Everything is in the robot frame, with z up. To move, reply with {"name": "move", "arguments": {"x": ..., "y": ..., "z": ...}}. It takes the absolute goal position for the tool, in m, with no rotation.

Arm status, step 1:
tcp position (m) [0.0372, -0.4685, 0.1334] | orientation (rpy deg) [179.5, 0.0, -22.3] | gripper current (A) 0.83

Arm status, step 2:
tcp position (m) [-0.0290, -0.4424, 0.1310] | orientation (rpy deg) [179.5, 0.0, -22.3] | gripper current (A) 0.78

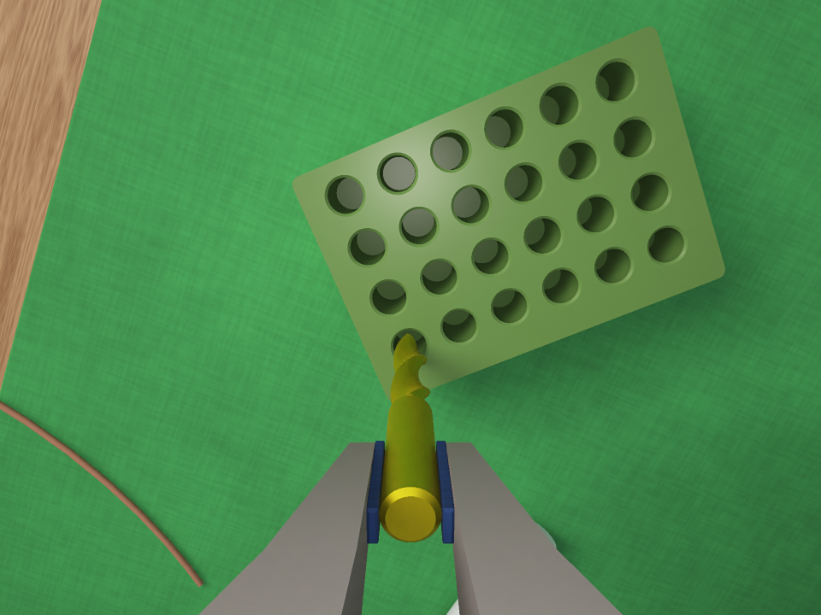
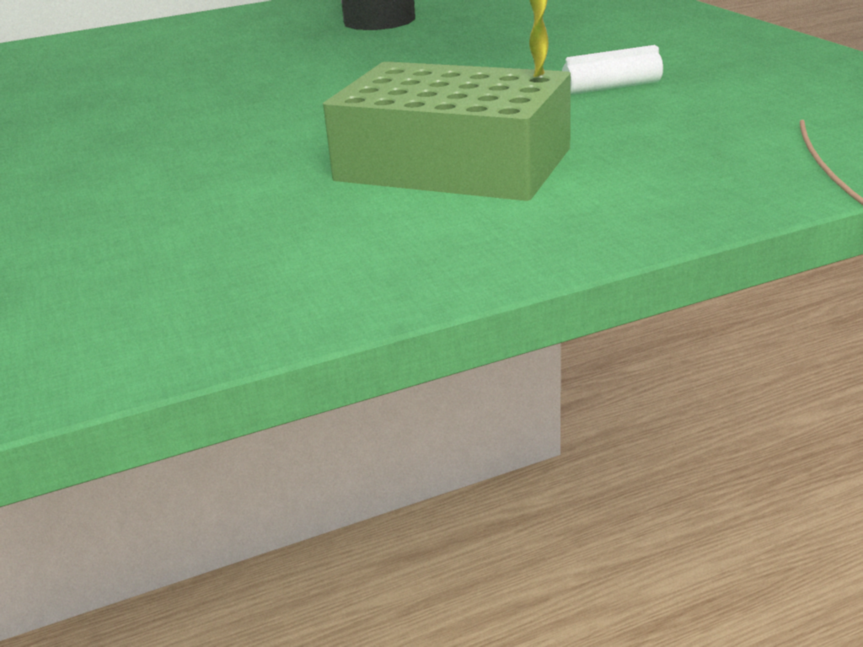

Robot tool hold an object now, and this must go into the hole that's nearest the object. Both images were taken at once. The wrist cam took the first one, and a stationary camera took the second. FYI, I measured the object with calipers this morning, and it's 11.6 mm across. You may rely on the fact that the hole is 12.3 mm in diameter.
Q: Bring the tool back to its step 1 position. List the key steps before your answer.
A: Now at [-0.0290, -0.4424, 0.1310]
Move by [0.0662, -0.0261, 0.0024]
x: -0.0290 + 0.0662 = 0.0372
y: -0.4424 - 0.0261 = -0.4685
z: 0.1310 + 0.0024 = 0.1334
=> {"name": "move", "arguments": {"x": 0.0372, "y": -0.4685, "z": 0.1334}}
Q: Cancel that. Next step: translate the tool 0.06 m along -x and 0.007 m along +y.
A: {"name": "move", "arguments": {"x": -0.0890, "y": -0.4354, "z": 0.1310}}
